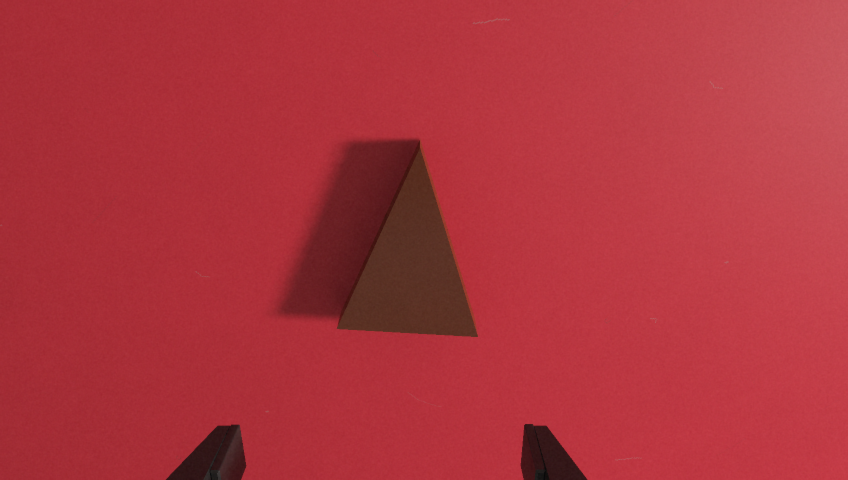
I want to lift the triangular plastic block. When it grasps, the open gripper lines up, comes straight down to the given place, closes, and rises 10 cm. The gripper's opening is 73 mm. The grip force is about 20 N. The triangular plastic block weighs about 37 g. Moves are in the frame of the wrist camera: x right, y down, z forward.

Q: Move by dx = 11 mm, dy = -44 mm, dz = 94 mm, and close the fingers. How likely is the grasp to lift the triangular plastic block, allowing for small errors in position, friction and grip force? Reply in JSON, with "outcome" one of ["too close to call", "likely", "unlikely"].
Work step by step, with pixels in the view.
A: Open fingertips: (339, 262) and (507, 262)
Their height above the table: 7 mm
Way in: clear.
The fingers overlap it by 9 mm from their tips.
Width at the pads: 43 mm
Once gripped, the pads press on it about 20° from head-on.
Weight: about 37 g
Center of mass: (411, 268), 3 mm horizontally from the middle of where it's gripped
The pads can hold that.
Answer: {"outcome": "likely"}
